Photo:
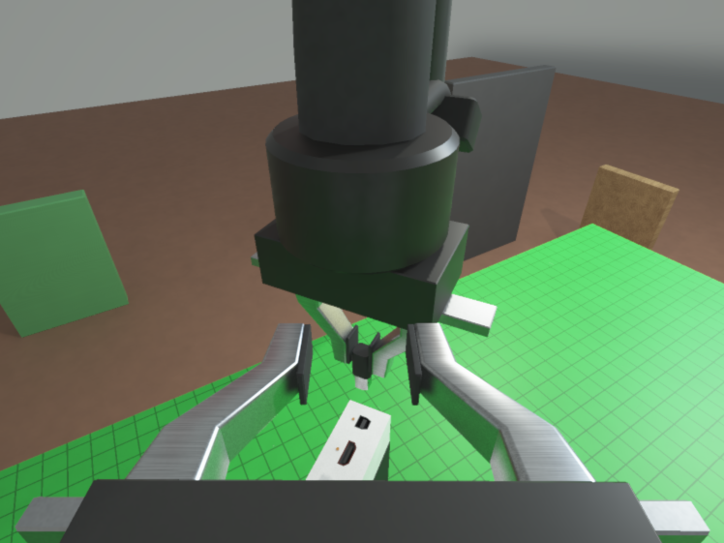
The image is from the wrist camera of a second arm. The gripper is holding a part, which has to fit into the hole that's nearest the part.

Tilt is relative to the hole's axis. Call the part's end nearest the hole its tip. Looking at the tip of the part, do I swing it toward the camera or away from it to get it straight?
Toward
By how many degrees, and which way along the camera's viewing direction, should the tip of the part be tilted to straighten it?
2° toward the camera
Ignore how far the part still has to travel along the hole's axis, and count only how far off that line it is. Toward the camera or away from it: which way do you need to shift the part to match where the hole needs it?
Toward
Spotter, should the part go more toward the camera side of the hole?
Yes
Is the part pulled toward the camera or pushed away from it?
pushed
